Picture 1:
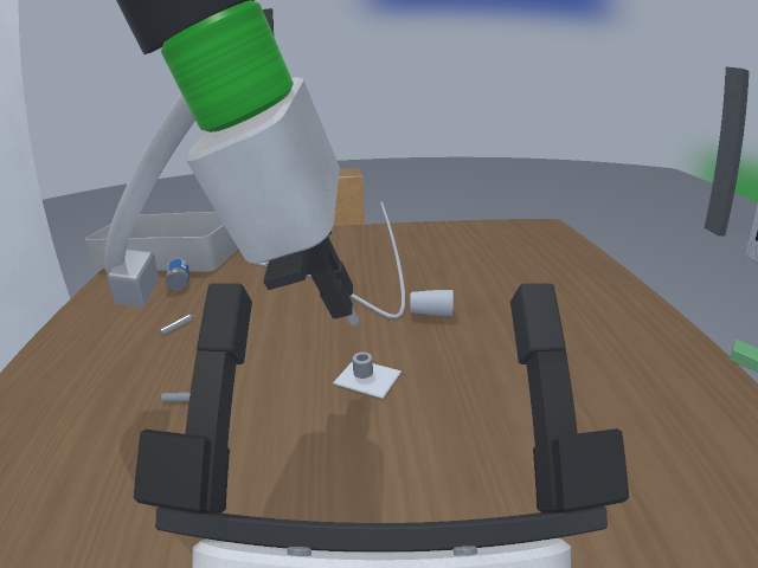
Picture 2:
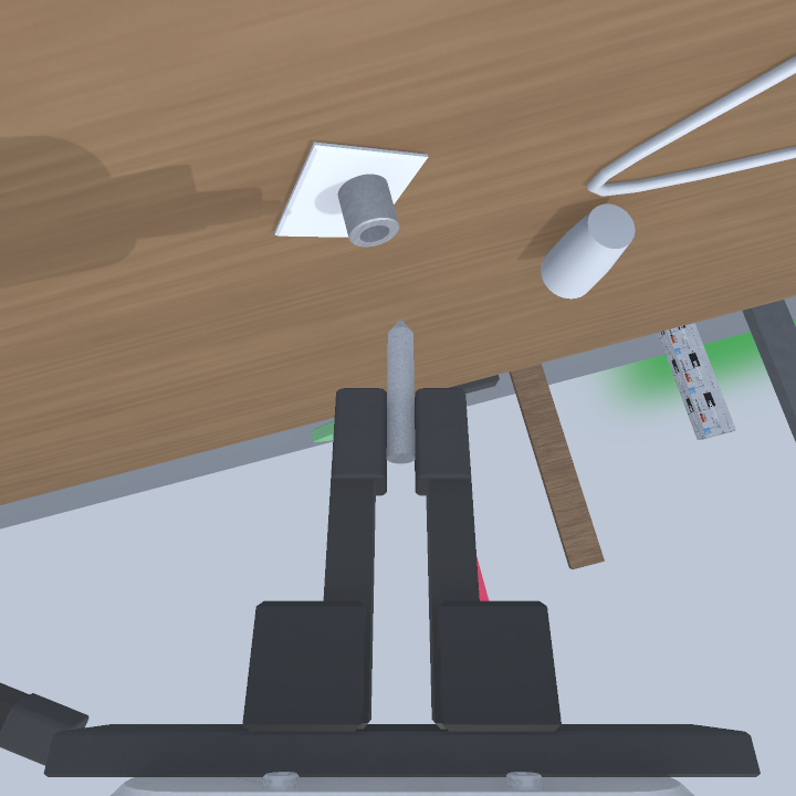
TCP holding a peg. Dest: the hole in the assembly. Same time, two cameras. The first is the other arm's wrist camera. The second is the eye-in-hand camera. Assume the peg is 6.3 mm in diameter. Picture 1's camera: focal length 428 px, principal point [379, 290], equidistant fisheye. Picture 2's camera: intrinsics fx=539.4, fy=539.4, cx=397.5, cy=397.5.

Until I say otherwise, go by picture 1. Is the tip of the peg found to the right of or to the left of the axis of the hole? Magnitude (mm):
left, 2.7 mm
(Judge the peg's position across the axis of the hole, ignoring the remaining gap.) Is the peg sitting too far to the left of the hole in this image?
Yes
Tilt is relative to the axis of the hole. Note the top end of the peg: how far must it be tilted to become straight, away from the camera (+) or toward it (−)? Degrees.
14°
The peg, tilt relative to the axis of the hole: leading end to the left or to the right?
right
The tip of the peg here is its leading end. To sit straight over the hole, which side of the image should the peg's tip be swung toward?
Left
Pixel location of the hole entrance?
[362, 357]
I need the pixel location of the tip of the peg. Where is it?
[356, 324]
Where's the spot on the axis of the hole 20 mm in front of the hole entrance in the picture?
[360, 333]
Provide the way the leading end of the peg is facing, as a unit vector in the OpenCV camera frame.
[0.30, 0.71, 0.64]
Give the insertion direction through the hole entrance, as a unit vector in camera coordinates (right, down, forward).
[0.03, 0.89, 0.46]
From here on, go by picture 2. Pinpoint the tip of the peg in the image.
[400, 322]
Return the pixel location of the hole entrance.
[374, 233]
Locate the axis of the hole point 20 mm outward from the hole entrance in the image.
[393, 303]
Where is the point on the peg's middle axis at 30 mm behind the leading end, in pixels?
[400, 432]
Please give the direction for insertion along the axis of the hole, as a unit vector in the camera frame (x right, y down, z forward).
[-0.25, -0.95, 0.19]
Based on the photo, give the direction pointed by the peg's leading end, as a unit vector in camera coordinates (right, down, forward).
[0.00, -0.88, 0.47]
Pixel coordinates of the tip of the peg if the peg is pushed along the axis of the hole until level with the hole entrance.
[375, 228]
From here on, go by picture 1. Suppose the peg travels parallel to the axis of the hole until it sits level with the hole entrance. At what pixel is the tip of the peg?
[358, 357]
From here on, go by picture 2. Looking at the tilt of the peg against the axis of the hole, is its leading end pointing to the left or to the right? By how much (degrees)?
right, 12°
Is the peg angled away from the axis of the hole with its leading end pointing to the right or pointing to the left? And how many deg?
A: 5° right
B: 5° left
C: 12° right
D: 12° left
C
